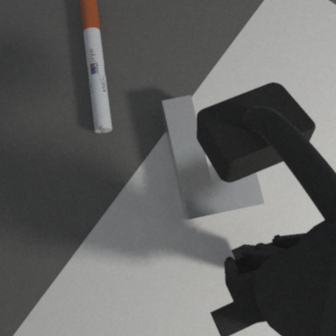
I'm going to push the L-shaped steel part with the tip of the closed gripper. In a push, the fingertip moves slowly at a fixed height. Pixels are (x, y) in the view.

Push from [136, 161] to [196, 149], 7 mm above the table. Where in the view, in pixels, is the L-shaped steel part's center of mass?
[200, 167]

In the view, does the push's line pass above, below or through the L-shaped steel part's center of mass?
Above it

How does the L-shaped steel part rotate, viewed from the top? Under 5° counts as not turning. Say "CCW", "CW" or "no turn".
CW
